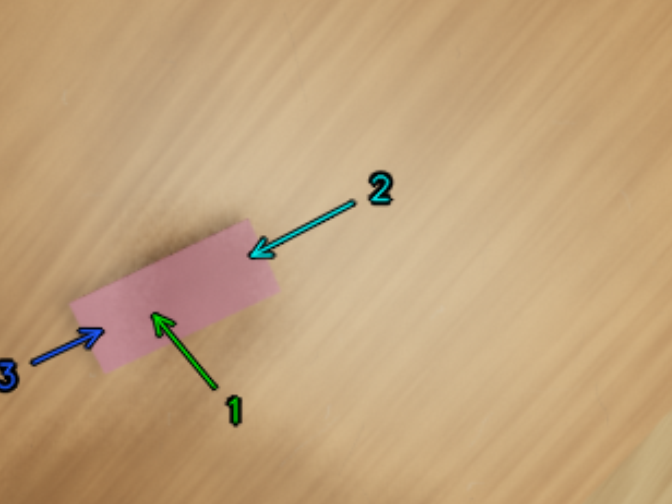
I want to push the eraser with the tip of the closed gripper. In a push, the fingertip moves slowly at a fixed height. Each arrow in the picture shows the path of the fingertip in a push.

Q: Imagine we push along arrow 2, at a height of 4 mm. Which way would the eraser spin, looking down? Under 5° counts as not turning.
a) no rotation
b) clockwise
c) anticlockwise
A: a

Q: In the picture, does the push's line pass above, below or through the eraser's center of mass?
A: Through it

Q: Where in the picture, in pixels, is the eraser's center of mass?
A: (176, 295)

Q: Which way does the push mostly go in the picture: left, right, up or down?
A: left
